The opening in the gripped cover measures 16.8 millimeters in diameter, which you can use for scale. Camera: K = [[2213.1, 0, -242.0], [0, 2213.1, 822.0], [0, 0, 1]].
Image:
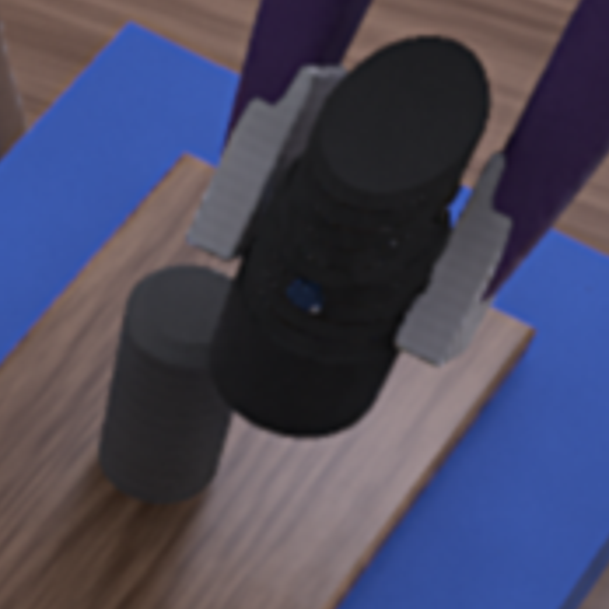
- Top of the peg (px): (194, 303)
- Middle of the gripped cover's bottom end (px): (294, 367)
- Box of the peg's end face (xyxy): [143, 265, 244, 343]
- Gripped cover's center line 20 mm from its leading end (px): (342, 257)
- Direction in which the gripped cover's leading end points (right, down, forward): [-0.04, 0.41, 0.91]
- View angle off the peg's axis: 42 degrees

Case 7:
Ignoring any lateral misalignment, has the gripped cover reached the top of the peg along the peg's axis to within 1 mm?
Yes
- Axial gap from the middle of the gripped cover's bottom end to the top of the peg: 1.0 mm
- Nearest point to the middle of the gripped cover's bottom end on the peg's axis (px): (195, 298)
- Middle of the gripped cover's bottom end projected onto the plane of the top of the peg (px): (292, 372)

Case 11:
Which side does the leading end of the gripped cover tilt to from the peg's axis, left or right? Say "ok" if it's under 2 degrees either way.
Left

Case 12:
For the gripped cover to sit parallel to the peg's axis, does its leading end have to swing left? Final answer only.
No

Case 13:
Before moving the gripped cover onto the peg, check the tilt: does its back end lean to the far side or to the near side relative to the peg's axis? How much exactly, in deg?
2 degrees to the near side

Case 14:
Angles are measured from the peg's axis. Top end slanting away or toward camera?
toward

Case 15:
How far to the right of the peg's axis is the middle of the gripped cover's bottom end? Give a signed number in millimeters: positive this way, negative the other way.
13.3

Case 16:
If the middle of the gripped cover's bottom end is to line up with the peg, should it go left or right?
Left

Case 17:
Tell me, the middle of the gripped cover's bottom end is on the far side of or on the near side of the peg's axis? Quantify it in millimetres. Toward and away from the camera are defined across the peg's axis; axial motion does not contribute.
7.0 mm to the near side
